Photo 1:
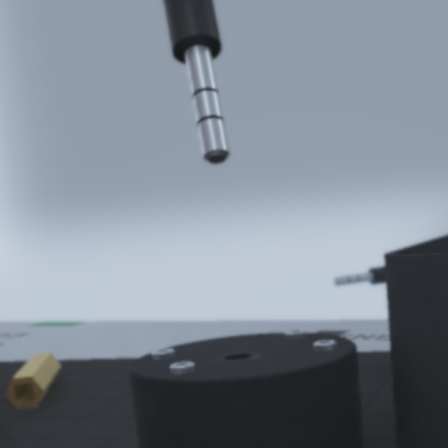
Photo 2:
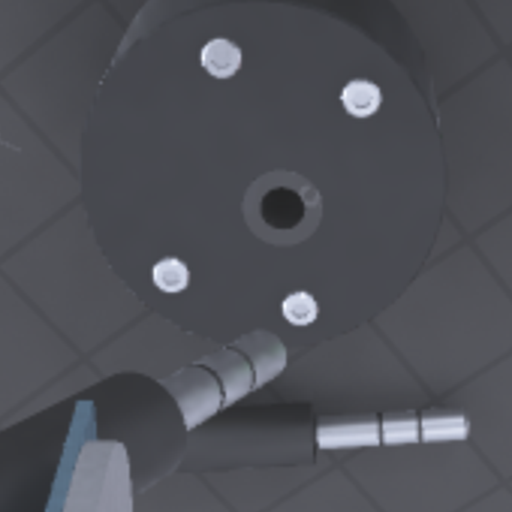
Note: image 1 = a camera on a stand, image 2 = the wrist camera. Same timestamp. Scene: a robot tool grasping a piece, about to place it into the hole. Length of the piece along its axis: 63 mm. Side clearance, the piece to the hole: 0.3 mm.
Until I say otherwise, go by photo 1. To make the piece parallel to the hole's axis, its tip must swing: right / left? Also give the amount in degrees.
left, 4.2°
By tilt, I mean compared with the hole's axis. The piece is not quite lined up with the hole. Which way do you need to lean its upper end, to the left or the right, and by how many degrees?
To the right, 4.2°
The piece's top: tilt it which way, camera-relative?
Toward the camera.
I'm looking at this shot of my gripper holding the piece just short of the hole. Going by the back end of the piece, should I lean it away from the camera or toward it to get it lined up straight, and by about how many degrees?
Toward the camera, 26.3°
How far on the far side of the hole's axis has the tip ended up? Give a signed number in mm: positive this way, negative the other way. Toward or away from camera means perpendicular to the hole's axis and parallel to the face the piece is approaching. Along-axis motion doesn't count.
0.0
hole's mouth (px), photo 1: [237, 356]
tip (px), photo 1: [217, 159]
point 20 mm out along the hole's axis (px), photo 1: [229, 275]
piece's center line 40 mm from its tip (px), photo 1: [190, 15]
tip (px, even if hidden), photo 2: [267, 352]
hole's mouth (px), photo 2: [282, 208]
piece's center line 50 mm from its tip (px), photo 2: [24, 492]
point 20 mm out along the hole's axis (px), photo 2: [277, 261]
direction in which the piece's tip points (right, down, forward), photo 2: [0.41, -0.35, 0.85]
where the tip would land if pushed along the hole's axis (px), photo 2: [281, 209]
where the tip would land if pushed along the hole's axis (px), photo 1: [237, 357]
